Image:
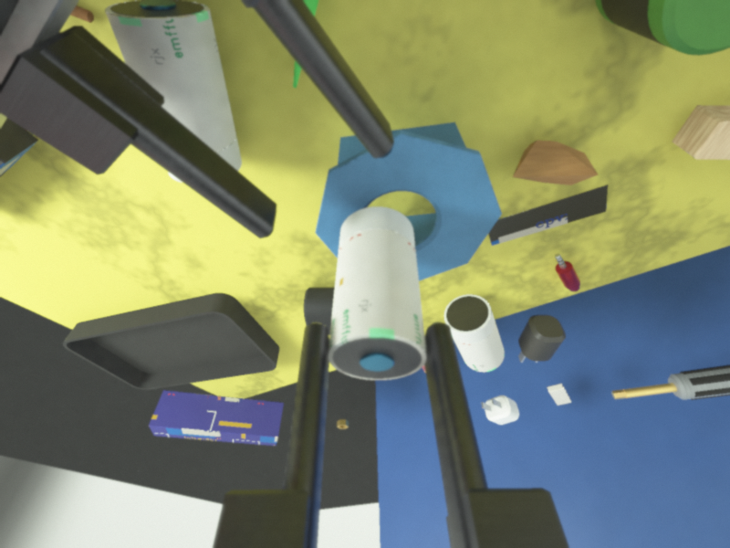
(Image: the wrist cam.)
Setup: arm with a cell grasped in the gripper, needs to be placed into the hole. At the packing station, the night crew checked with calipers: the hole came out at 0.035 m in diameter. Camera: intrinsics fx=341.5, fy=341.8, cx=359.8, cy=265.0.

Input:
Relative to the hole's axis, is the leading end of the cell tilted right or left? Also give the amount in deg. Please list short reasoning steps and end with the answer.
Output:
Leading end at [376, 235]
50 mm back along its center line: [376, 331]
If it were straight, that would be at [380, 328]
The difference has a component of 4.2 px left
At about 2.83 px/mm, that's 4.2 / 2.83 = 1.5 mm
Its tail end leans asin(1.5 / 50) = 2° that way, so its leading end points right
=> 2° right
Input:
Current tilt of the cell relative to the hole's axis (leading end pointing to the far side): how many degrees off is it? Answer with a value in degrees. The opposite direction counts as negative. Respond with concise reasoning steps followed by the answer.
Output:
If it were straight, the cell would be seen about 41° from end-on
It's seen about 43° from end-on
Its tail end leans 43 - 41 = 2° to the far side, so its leading end points to the near side
=> -2
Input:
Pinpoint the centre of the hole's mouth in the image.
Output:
[399, 225]
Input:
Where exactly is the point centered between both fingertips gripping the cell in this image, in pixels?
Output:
[376, 335]
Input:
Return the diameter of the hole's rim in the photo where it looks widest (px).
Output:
75
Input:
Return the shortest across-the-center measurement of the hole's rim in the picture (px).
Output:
58
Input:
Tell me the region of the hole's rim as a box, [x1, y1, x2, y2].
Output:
[362, 193, 437, 252]
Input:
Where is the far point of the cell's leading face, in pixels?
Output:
[379, 259]
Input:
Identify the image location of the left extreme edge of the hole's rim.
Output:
[362, 228]
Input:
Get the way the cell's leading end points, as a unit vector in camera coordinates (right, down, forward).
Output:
[0.03, -0.75, 0.67]
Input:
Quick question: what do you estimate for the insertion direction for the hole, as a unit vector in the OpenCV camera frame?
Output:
[0.01, -0.71, 0.70]
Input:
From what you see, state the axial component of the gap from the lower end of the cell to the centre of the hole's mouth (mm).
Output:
7.1
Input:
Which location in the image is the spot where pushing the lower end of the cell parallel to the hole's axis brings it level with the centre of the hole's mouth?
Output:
[376, 225]
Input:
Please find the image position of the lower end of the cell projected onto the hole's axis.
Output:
[400, 235]
